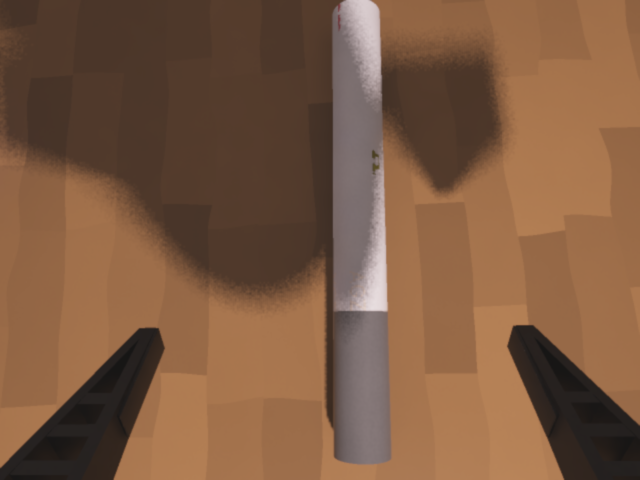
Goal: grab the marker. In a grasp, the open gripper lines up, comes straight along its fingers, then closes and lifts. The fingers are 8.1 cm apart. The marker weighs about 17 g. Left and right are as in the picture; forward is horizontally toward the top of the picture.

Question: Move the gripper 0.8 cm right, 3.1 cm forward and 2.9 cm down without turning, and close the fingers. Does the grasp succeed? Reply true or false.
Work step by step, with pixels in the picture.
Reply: Open fingertips: [227, 233] and [491, 230]
Their height above the table: 0.8 cm
Way in: clear.
The fingers overlap it by 1.4 cm from their tips.
Width at the pads: 1.5 cm
Once gripped, the pads press on it head-on.
Weight: about 17 g
Center of mass: [358, 215]
The pads can hold that.
Answer: true

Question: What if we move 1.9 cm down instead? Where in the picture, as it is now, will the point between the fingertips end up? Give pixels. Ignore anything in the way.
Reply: [334, 334]

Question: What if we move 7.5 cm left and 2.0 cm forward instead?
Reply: [30, 252]

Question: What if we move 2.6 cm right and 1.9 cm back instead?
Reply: [449, 424]

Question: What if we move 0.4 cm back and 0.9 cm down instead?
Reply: [334, 352]

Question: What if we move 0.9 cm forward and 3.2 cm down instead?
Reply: [333, 305]
